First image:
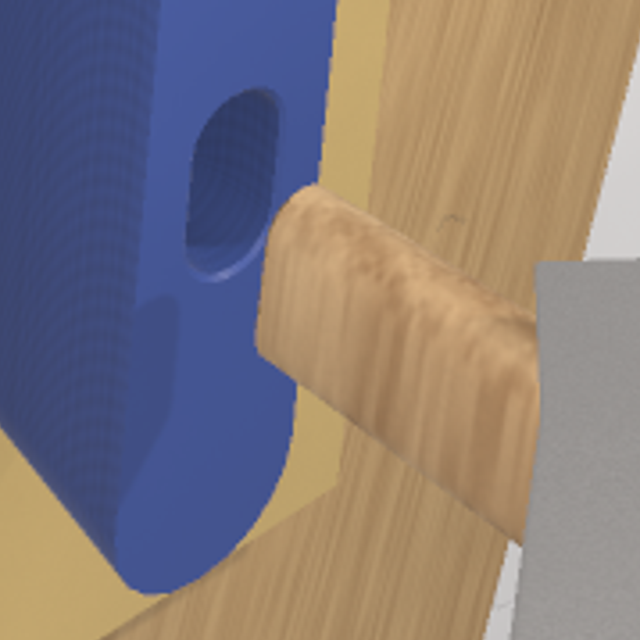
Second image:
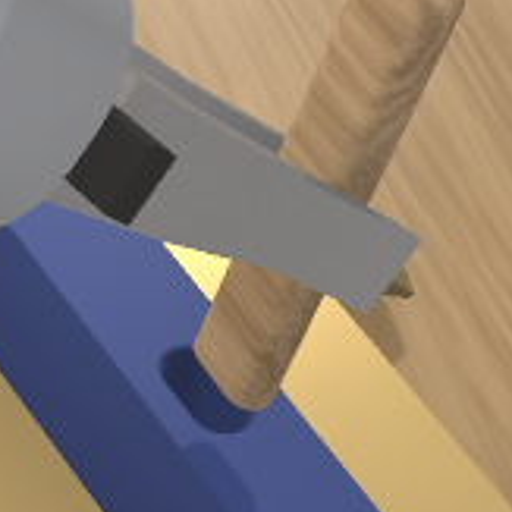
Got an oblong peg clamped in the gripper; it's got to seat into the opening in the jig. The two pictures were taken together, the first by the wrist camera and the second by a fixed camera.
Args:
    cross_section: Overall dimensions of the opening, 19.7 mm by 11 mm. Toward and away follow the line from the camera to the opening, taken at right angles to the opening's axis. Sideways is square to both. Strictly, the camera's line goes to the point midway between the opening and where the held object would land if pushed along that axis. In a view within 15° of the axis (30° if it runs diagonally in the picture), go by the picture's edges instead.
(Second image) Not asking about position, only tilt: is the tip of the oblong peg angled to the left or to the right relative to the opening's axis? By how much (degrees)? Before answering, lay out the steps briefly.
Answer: Tip at (231, 374)
50 mm back along its center line: (328, 166)
If it were straight, that would be at (292, 173)
The difference has a component of 32.8 px to the right
At about 6.54 px/mm, that's 32.8 / 6.54 = 5.0 mm
Its rear end leans asin(5.0 / 50) = 6° that way, so its tip points to the left
=> 6 degrees left
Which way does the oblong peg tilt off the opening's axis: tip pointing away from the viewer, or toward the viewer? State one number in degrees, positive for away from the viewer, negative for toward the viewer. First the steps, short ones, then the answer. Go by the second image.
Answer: Tip at (231, 374)
50 mm back along its center line: (328, 166)
If it were straight, that would be at (292, 173)
The difference has a component of 18.5 px away from the viewer
At about 4.58 px/mm, that's 18.5 / 4.58 = 4.0 mm
Its rear end leans asin(4.0 / 50) = 5° that way, so its tip points toward the viewer
=> -5
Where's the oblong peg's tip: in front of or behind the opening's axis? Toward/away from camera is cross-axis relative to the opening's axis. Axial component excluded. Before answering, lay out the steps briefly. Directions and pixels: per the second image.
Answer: The second image: tip at (231, 374), opening at (207, 388)
The first image: tip at (286, 266), opening at (236, 184)
Let g be the gap along the axis, d the offset away from the second image's camera, and s the offset to the right in the second image
s ≈ 3.2 mm
In the second image it looks 3.4 mm out along the axis: 0.65 g + 0.76 d = 3.4
In the first image it looks 2.9 mm across the axis (down is positive): -1.0 d + 0.03 s = 2.9
Solving: g = 8.5 mm, d = -2.8 mm
=> in front
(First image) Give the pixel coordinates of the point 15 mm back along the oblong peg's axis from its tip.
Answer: (404, 345)
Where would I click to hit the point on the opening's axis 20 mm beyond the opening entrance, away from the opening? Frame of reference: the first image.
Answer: (367, 289)
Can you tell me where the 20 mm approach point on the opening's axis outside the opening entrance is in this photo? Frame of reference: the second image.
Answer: (229, 314)
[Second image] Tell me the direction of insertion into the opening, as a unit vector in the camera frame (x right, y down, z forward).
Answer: [-0.03, 0.62, 0.78]
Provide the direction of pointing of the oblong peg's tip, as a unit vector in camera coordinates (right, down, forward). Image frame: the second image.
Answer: [-0.15, 0.65, 0.75]
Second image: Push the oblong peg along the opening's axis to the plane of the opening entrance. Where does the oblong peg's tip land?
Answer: (222, 406)
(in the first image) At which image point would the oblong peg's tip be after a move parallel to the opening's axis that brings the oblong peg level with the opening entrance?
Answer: (234, 222)
